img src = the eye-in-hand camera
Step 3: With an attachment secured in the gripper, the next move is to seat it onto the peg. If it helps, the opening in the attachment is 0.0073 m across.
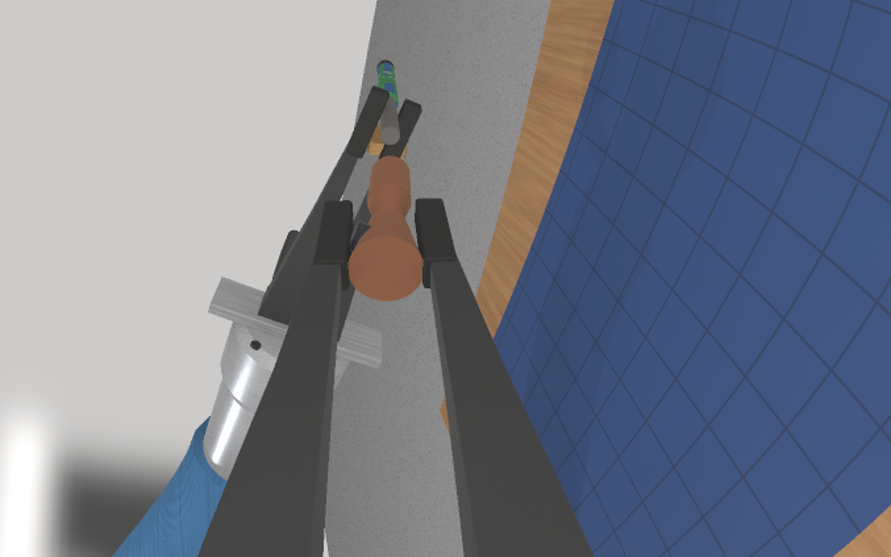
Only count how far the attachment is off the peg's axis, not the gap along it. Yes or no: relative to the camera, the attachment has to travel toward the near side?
Yes

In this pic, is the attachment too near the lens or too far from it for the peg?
Too far

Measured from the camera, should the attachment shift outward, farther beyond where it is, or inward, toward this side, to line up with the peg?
Inward

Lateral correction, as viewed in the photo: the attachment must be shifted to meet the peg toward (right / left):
Right

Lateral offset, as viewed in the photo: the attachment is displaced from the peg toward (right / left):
Left

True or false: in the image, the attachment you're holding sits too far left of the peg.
True

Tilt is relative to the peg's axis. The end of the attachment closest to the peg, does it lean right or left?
It leans right.

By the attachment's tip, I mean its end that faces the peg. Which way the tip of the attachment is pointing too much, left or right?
It points too much to the right.

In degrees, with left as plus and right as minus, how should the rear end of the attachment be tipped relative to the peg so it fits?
-2.3°
